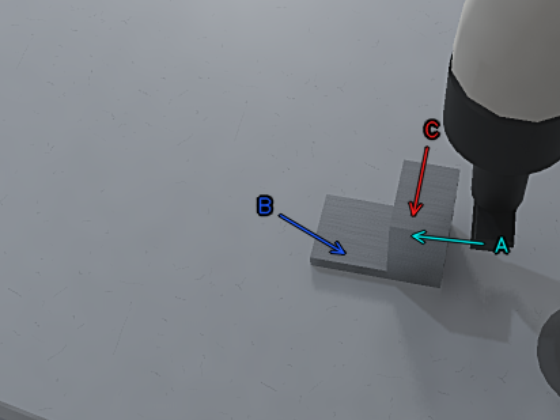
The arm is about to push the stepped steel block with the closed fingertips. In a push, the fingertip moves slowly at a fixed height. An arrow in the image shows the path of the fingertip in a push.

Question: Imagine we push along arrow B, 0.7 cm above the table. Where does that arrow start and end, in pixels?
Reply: From [280, 215] to [343, 252]

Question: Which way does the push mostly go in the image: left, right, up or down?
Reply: right

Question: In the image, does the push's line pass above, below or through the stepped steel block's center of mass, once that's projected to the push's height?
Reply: Below it

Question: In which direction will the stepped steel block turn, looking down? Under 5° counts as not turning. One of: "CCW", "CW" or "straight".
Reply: CCW
